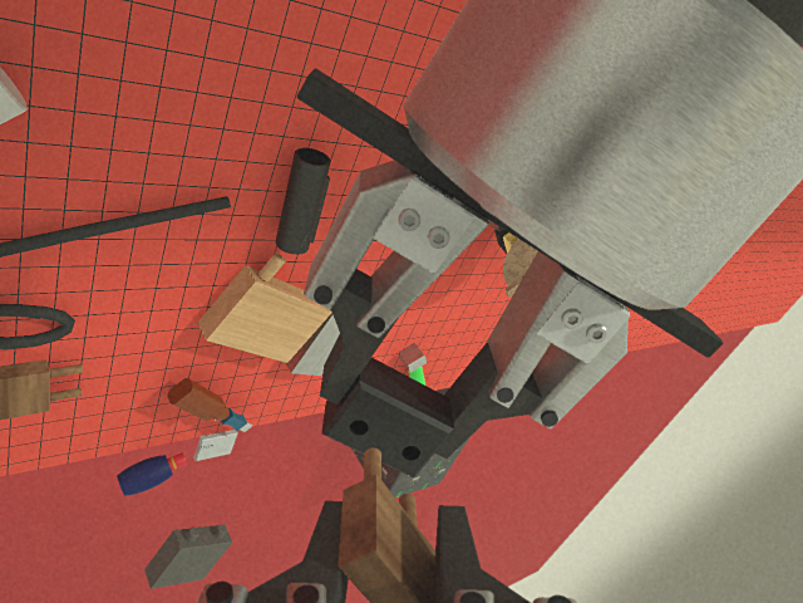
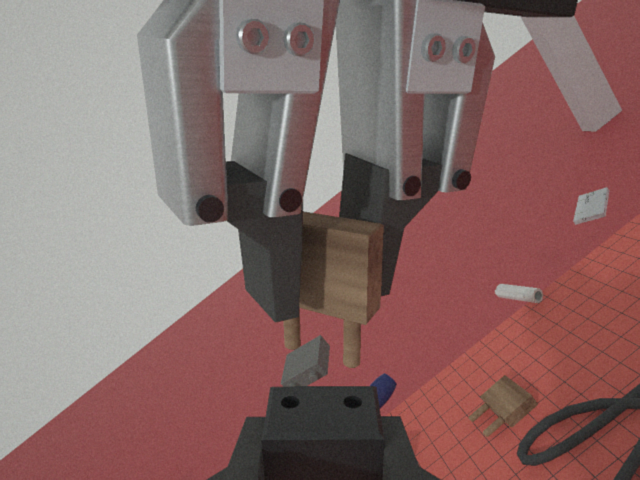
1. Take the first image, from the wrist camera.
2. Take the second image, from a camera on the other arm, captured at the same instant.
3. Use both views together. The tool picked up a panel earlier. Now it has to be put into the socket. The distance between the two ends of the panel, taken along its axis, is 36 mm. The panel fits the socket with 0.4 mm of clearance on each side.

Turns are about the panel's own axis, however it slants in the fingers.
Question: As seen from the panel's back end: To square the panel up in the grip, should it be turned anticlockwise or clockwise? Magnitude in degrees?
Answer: clockwise, 31 deg
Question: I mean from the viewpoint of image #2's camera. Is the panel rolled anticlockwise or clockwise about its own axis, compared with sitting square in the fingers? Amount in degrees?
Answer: anticlockwise, 31 deg
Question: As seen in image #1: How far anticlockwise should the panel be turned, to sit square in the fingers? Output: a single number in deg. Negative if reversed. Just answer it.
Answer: -31
